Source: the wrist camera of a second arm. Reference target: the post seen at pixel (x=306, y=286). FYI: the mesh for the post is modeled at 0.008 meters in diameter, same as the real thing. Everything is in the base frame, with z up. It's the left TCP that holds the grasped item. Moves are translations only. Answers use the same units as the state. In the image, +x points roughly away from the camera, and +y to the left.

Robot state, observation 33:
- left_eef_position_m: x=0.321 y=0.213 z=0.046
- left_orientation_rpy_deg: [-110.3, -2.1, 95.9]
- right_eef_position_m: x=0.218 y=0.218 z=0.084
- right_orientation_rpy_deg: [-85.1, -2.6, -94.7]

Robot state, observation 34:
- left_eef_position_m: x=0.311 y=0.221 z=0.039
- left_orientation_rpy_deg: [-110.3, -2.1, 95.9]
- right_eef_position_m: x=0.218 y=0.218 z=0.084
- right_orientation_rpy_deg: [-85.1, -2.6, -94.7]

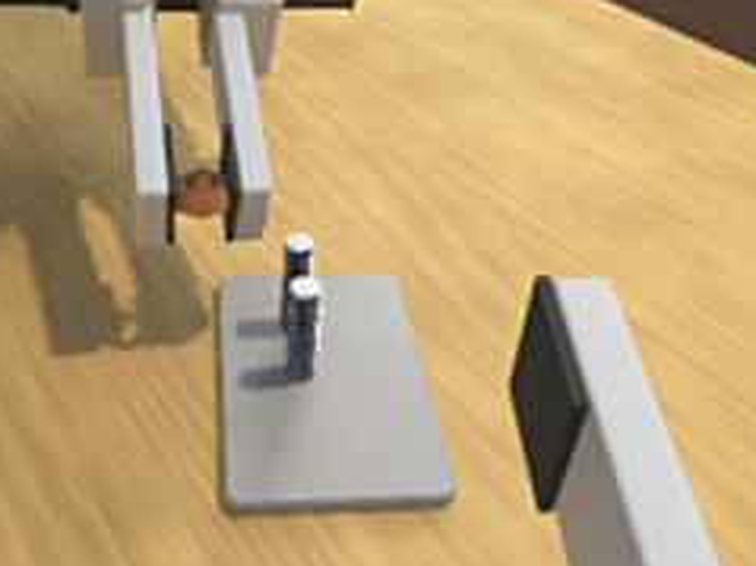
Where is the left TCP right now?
x=0.311 y=0.221 z=0.039
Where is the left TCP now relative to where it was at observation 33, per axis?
x=-0.010 y=0.008 z=-0.007
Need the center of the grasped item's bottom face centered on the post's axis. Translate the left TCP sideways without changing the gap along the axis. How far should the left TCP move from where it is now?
x=-0.024 y=-0.025 z=0.000
